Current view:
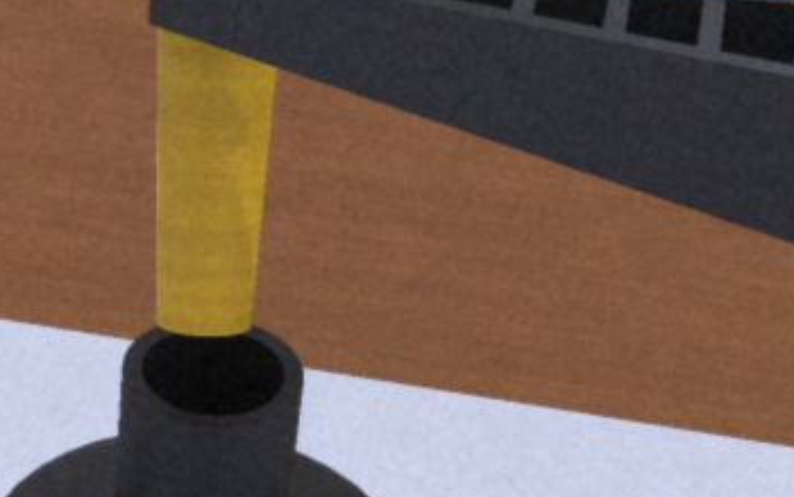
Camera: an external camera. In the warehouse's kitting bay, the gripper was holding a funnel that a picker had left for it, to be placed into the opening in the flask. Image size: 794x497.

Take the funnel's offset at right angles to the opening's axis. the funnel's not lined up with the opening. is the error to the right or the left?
to the left
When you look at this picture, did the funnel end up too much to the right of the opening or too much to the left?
left
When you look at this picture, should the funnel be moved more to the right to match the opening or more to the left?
right
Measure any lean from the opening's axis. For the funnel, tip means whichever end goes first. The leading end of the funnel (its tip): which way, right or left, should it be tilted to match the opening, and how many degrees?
Left, 2°
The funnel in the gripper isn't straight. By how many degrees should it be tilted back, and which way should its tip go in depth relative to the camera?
21°, tip away from the camera
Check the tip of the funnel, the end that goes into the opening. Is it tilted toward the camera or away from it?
Toward the camera
